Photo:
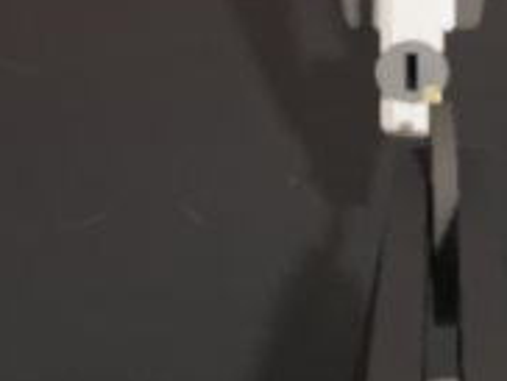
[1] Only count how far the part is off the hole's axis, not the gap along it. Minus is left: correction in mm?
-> -3 mm
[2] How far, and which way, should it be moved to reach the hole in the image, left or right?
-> 3 mm left
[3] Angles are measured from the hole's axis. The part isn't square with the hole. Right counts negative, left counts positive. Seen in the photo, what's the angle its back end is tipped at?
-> -2°
